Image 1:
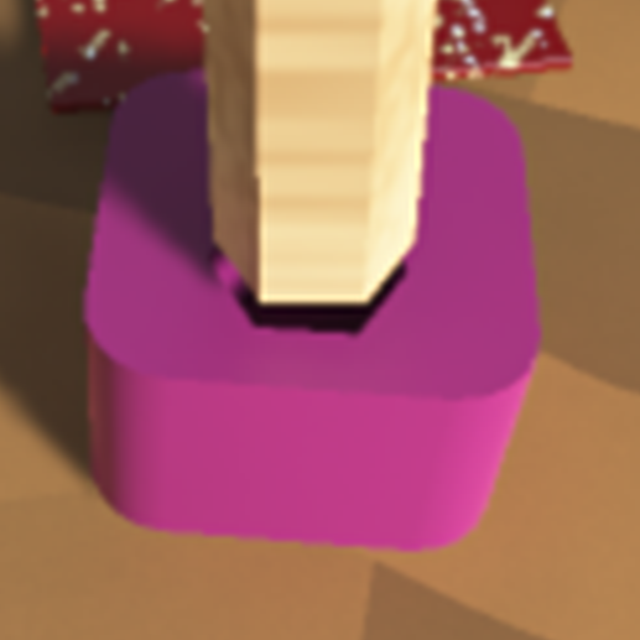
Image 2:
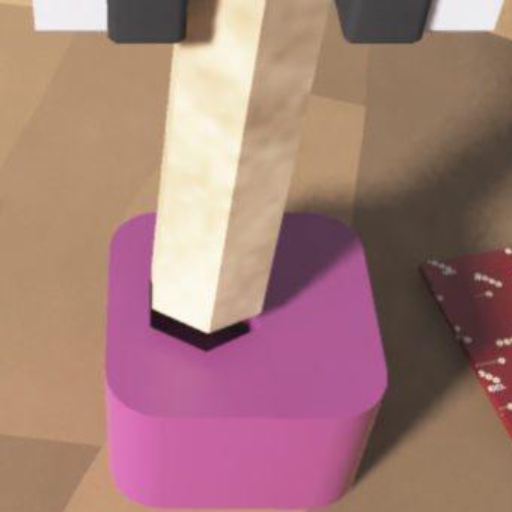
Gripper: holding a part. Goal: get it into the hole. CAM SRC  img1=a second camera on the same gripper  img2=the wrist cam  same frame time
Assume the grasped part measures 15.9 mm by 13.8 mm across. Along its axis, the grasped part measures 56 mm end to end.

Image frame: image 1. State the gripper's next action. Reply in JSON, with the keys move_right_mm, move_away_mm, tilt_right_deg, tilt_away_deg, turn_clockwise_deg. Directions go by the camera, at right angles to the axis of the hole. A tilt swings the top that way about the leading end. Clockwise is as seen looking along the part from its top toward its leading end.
{"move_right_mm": -0.1, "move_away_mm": 0.0, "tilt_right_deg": 5, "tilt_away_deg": -3, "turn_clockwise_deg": 0}
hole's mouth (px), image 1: (308, 263)
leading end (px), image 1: (312, 239)
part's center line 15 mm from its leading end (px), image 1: (316, 90)
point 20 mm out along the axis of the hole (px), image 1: (333, 77)
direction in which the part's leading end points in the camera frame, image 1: [0.07, 0.67, 0.74]
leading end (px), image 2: (205, 289)
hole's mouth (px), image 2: (204, 303)
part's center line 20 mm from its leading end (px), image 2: (225, 161)
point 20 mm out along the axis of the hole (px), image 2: (213, 188)
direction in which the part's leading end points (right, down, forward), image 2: [-0.06, 0.67, 0.74]
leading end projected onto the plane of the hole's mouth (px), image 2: (204, 304)
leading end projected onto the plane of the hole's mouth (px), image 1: (309, 263)

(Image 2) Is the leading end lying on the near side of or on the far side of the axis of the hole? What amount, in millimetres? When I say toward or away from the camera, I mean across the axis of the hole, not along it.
0.1 mm to the near side
